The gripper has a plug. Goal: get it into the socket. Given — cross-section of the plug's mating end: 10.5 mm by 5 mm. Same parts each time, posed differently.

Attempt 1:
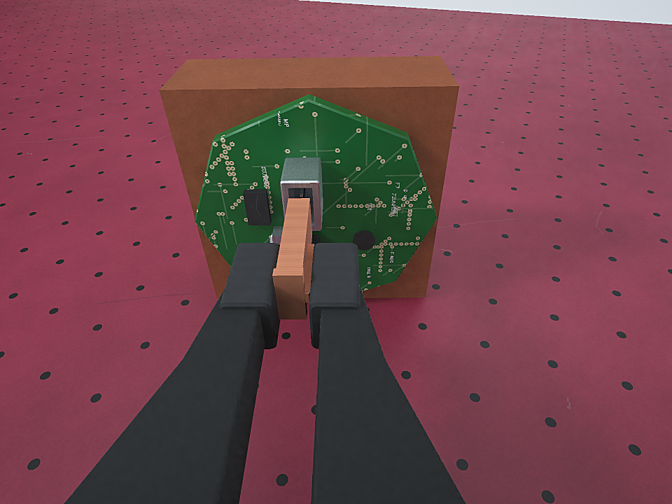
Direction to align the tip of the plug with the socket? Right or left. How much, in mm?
0.0 mm

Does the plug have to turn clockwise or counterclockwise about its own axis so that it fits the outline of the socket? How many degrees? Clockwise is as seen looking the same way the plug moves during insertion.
0°

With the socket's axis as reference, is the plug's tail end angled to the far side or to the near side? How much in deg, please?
0°

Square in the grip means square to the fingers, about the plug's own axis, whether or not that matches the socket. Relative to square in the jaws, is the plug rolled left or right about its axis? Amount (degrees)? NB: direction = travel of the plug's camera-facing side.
1° left

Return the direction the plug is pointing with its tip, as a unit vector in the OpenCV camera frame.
[0.00, -0.64, 0.77]

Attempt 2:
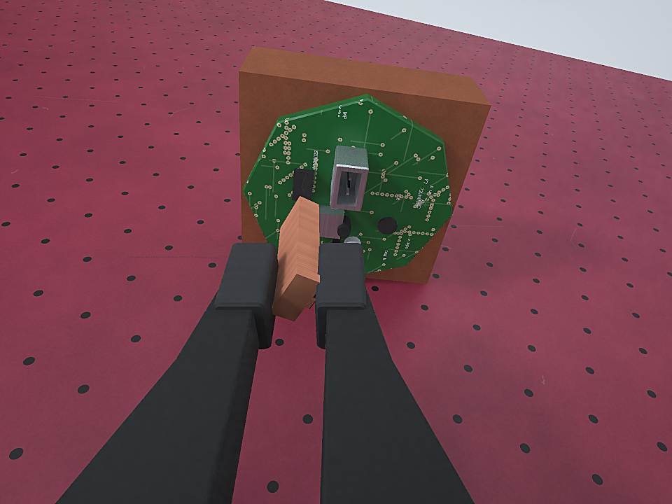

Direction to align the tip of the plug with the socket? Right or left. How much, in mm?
12.5 mm right

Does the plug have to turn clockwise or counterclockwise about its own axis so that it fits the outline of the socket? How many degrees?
23° counterclockwise

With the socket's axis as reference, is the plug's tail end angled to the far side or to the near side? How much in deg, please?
0°

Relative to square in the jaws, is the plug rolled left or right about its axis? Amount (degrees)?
30° right

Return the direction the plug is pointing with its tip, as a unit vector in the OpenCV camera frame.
[-0.05, -0.64, 0.77]

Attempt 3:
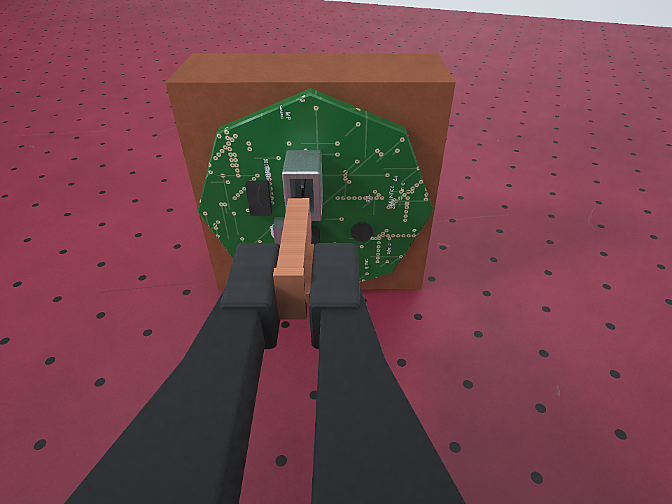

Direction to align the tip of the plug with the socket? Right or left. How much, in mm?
0.0 mm

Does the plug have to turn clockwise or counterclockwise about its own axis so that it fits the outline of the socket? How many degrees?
0°

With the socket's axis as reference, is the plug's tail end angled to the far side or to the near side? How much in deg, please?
0°

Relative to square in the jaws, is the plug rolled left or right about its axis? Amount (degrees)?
0°

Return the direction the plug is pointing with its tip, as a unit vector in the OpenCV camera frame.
[-0.01, -0.64, 0.77]

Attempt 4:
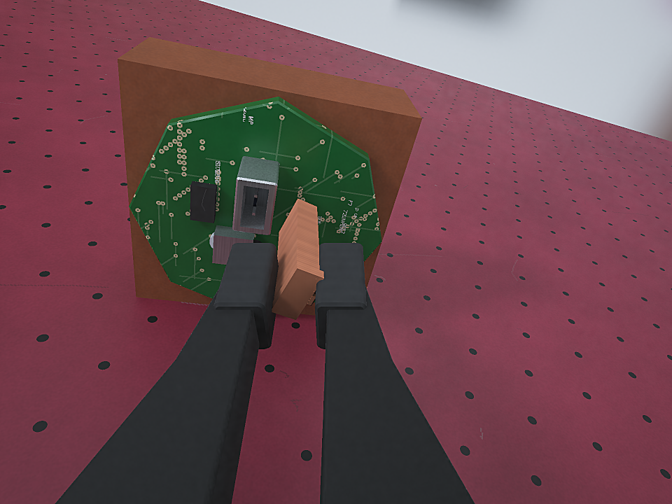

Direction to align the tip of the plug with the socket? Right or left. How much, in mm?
10.5 mm left

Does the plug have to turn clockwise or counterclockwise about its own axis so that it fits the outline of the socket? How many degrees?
17° counterclockwise

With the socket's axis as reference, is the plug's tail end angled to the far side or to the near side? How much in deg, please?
0°

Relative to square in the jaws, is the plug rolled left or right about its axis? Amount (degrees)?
29° right

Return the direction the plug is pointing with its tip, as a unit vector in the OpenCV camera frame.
[-0.07, -0.59, 0.80]

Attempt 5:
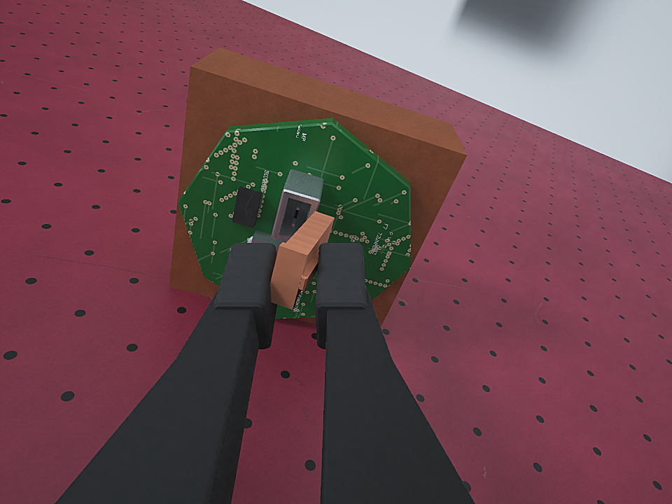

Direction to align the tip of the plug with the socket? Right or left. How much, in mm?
6.7 mm left

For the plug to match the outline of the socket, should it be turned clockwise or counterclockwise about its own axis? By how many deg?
3° clockwise

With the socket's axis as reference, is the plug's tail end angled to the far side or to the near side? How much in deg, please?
12° to the near side

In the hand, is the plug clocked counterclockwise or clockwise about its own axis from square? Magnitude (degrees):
16° clockwise

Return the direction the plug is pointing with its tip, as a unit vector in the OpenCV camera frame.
[0.19, -0.34, 0.92]

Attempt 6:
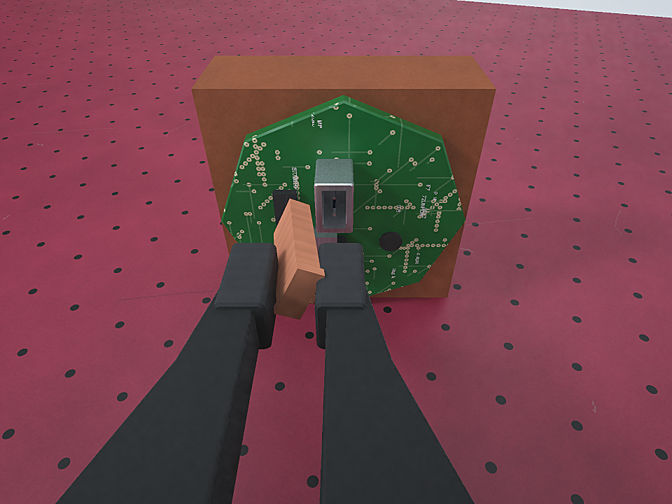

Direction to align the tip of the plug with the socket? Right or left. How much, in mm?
10.2 mm right

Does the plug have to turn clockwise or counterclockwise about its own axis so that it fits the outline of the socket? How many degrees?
26° counterclockwise

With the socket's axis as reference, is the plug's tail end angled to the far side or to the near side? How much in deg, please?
5° to the near side

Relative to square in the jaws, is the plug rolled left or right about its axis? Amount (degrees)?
26° right

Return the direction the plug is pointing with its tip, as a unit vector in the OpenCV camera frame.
[-0.15, -0.59, 0.79]

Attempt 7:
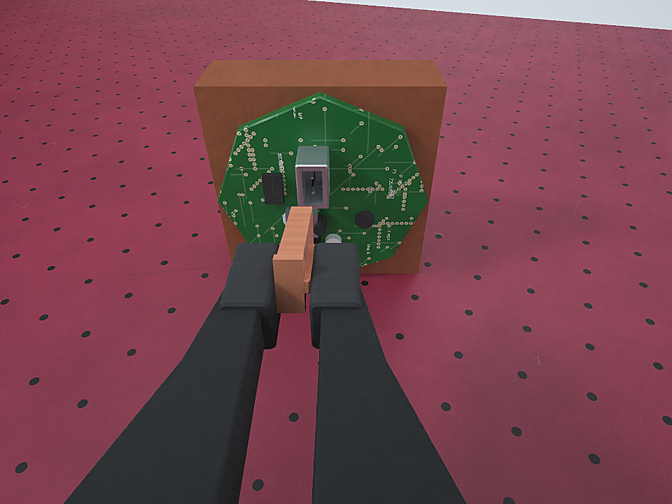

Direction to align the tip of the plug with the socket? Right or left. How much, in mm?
1.5 mm right

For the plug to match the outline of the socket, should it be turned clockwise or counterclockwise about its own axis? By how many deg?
0°

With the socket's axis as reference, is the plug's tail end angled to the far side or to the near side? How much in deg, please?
11° to the near side

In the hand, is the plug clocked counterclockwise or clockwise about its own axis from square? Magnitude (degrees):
0°

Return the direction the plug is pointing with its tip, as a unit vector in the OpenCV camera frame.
[0.01, -0.47, 0.88]

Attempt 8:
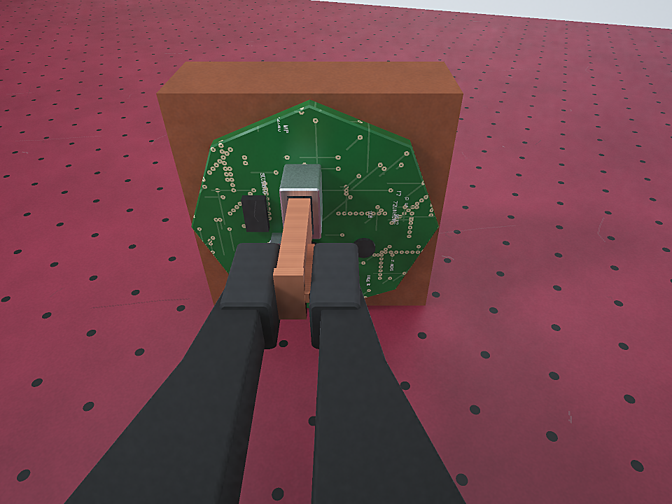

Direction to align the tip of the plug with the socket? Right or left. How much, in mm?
0.0 mm

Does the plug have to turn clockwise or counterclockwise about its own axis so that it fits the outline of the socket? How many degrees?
0°

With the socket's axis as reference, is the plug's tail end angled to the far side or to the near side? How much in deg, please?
0°

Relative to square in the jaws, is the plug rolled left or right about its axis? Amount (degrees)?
0°

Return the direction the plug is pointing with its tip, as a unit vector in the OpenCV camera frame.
[0.00, -0.64, 0.77]
